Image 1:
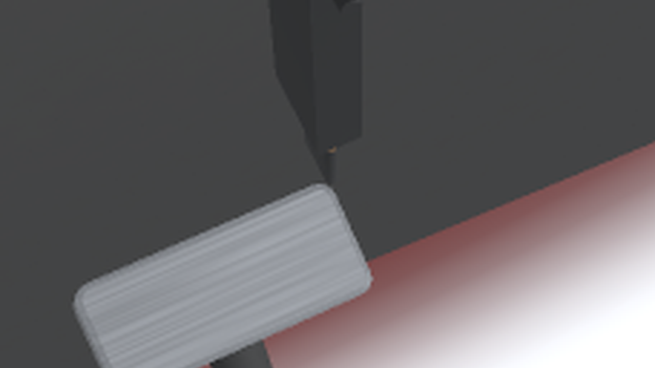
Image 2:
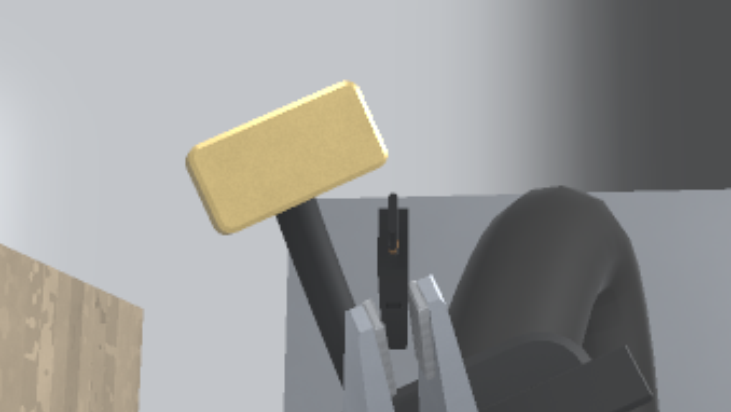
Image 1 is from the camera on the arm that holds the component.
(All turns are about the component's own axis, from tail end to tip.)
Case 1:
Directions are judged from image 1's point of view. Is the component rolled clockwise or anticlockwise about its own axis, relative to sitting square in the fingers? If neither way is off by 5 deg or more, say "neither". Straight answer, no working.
Anticlockwise

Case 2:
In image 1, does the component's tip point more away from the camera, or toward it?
Away
